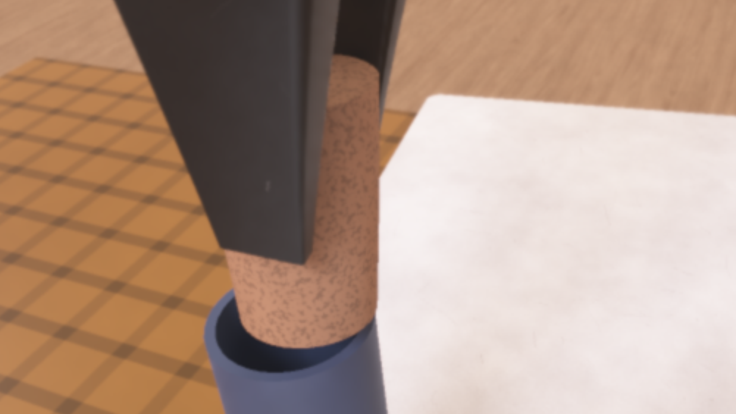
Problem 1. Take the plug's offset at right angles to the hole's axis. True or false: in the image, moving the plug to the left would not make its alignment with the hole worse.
True
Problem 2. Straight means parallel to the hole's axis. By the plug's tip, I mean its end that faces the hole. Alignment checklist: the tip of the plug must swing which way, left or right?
right
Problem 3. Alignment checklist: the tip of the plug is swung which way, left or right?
left
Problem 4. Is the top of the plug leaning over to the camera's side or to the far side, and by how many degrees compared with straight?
To the far side, 6 degrees.
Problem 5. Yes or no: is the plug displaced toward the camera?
Yes
